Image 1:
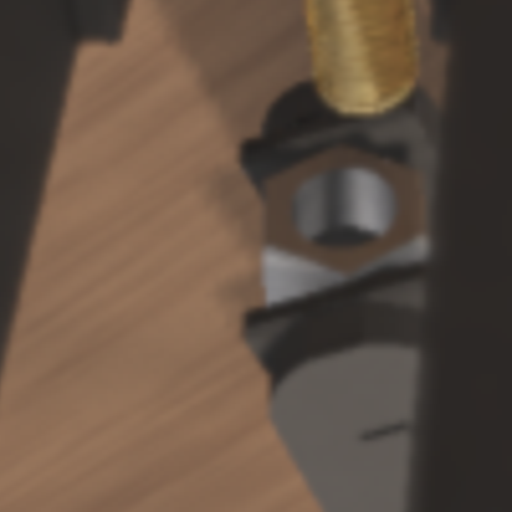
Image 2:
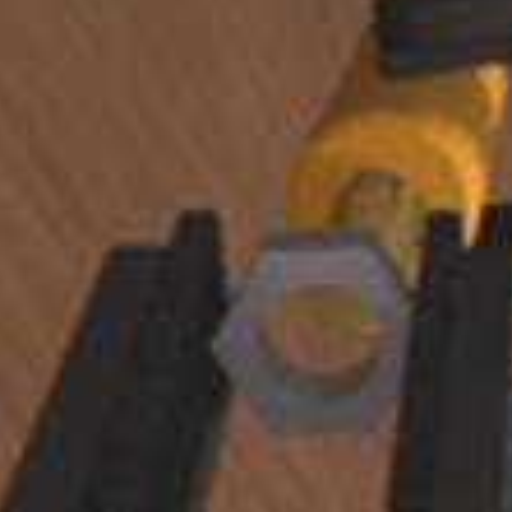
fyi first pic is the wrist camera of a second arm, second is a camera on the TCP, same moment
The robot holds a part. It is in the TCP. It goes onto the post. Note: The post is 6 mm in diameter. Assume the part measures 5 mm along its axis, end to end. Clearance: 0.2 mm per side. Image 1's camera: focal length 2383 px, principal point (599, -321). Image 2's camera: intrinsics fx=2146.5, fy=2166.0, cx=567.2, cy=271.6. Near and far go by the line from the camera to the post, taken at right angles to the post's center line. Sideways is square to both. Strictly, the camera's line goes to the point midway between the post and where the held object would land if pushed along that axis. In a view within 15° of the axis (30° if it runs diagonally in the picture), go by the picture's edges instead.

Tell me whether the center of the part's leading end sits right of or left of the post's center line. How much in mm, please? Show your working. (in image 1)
Leading end at (343, 207), post at (366, 74)
Gap along the axis ≈ 11.6 mm
Pushed straight on, it lands at (329, 78)
Its miss has a component of 36.9 px left
Scale that way ≈ 17.84 px/mm
Offset = 36.9 / 17.84 = 2.1 mm
Final answer: 2.1 mm left
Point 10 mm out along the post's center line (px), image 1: (376, 186)
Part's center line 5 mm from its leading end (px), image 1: (346, 264)
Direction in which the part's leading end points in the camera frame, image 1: [0.03, -0.82, -0.58]
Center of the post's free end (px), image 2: (351, 287)
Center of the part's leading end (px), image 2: (325, 315)
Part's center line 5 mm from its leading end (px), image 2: (320, 342)
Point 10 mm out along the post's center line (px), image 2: (330, 343)
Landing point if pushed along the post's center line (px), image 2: (350, 252)
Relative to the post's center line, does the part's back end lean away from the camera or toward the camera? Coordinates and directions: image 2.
Toward
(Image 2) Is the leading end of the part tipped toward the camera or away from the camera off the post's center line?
Away
